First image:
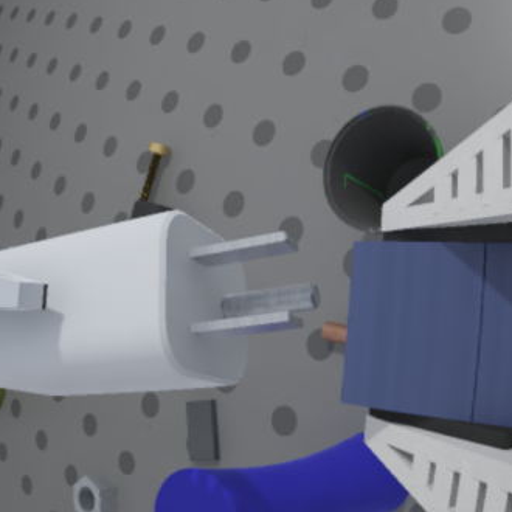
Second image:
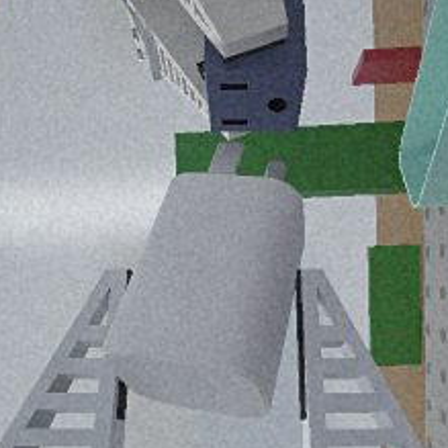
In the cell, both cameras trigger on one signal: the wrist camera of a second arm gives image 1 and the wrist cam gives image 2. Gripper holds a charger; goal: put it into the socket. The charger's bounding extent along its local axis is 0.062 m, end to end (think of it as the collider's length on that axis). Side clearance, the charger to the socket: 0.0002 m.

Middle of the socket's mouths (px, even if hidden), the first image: (382, 323)
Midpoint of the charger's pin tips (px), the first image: (305, 287)
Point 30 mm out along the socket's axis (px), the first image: (228, 309)
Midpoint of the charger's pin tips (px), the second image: (254, 164)
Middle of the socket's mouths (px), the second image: (254, 105)
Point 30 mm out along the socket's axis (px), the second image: (255, 210)
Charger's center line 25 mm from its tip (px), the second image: (231, 241)
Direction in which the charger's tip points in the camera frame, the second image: [0.22, -0.85, 0.47]
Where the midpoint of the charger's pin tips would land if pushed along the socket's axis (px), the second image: (254, 117)
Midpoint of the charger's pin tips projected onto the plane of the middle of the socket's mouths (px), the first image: (385, 291)
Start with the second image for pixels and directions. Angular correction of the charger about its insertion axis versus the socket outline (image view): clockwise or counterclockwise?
clockwise
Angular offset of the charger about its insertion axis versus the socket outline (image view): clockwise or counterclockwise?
counterclockwise
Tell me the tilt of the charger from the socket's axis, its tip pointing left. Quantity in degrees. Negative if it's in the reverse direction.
-13
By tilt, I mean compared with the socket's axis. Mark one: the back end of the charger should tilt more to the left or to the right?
right
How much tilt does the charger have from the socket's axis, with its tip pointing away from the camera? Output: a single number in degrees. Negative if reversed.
13
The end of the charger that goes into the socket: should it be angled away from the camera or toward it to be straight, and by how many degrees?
Toward the camera, 13°
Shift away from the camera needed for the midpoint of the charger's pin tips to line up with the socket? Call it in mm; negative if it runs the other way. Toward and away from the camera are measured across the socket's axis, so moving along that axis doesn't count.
-5
